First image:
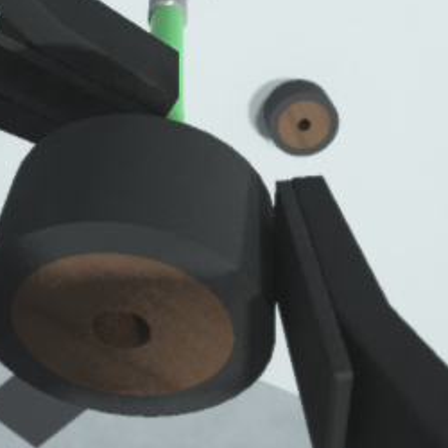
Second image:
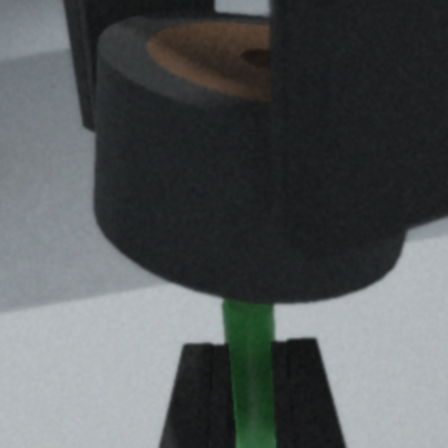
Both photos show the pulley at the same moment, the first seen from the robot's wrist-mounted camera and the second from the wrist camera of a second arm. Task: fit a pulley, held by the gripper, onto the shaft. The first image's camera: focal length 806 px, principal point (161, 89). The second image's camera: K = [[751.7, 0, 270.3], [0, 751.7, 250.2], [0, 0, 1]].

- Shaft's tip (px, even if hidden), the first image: (161, 164)
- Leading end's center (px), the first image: (142, 214)
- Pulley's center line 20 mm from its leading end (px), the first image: (122, 323)
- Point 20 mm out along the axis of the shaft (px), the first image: (158, 237)
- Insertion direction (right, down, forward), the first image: [0.02, -0.45, 0.89]
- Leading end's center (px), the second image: (250, 218)
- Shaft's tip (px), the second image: (247, 299)
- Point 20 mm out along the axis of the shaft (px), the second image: (239, 173)
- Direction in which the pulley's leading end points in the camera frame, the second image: [-0.15, 0.85, 0.51]
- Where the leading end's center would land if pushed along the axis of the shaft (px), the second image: (255, 309)
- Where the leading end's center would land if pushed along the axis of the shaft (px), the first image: (145, 162)
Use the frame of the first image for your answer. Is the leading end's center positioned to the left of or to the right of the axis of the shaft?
Left
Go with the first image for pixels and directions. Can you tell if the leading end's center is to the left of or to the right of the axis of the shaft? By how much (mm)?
Left, 2.6 mm
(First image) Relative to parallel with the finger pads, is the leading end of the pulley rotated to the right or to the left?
Right
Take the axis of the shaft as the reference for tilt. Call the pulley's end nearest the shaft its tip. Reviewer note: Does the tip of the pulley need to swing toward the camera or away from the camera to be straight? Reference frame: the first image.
The tip needs to swing 10° away from the camera.
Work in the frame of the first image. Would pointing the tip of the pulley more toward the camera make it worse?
Yes
